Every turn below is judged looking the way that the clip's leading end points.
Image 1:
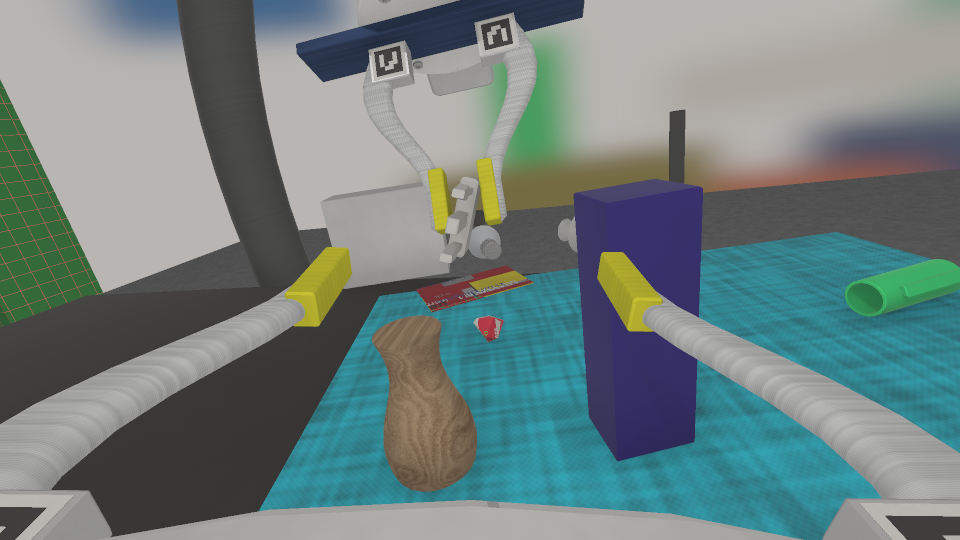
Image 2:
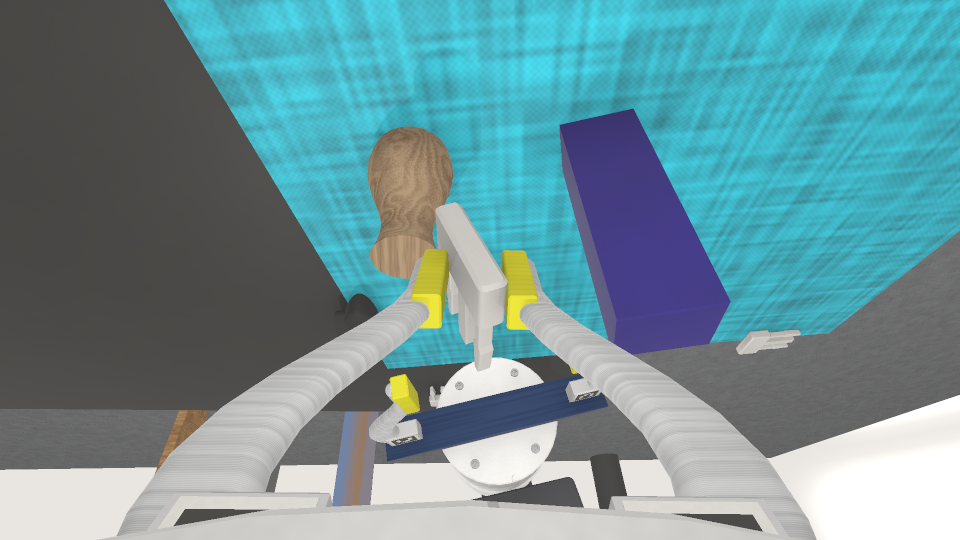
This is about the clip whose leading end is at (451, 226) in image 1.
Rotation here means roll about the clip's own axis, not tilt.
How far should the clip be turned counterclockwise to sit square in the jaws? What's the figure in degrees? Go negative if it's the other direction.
-23

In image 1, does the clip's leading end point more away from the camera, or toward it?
toward

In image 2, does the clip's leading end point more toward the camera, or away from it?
away

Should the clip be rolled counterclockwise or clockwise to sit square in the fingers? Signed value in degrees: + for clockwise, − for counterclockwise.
23
